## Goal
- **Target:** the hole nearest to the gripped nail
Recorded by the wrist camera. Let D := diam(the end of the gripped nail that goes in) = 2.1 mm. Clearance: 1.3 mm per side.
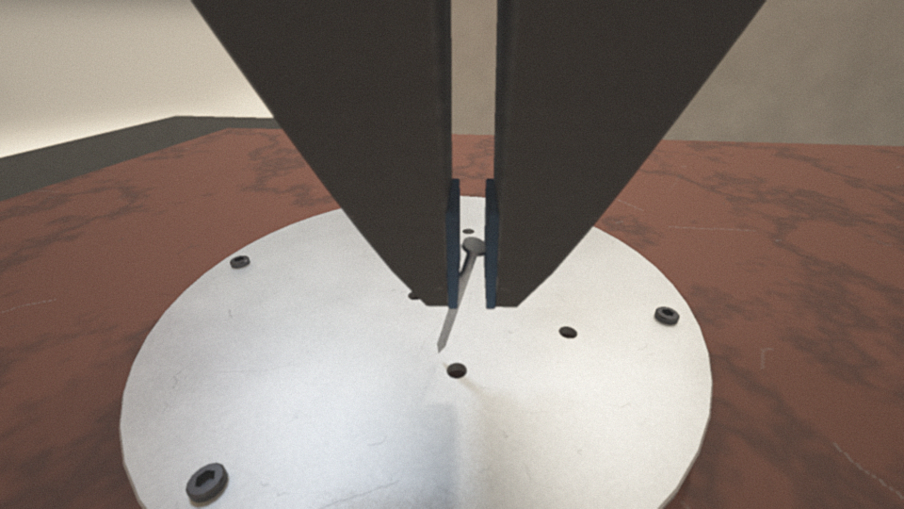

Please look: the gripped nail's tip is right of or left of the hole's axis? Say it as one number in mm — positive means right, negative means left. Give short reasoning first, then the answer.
Tip at (438, 352), hole at (456, 370)
Gap along the axis ≈ 2.0 mm
Pushed straight in, it lands at (438, 359)
Its miss has a component of 17.4 px left
Scale that way ≈ 4.46 px/mm
Offset = 17.4 / 4.46 = 3.9 mm
Final answer: -3.9
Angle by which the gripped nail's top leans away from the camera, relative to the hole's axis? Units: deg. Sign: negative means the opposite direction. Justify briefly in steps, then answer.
If it were straight, the gripped nail would be seen about 45° from end-on
It's seen about 38° from end-on
Its top leans 45 - 38 = 7° closer to the camera, so its tip points farther from the camera
Final answer: -7
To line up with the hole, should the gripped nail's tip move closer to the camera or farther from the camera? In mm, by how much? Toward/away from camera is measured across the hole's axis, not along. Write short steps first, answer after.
Tip at (438, 352), hole at (456, 370)
Gap along the axis ≈ 2.0 mm
Pushed straight in, it lands at (438, 359)
Its miss has a component of 12.1 px farther from the camera
Scale that way ≈ 3.41 px/mm
Offset = 12.1 / 3.41 = 3.5 mm
Final answer: Closer, 3.5 mm
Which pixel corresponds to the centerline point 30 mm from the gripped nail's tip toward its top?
(473, 250)
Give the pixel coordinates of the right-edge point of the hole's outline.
(467, 369)
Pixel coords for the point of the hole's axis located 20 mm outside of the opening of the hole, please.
(455, 297)
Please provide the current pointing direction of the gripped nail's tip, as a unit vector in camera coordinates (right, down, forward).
[-0.24, 0.77, 0.59]
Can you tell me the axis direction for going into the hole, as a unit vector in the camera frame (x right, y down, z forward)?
[0.01, 0.86, 0.51]
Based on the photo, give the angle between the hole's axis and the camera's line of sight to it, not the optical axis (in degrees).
42°
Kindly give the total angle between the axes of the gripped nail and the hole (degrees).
16°
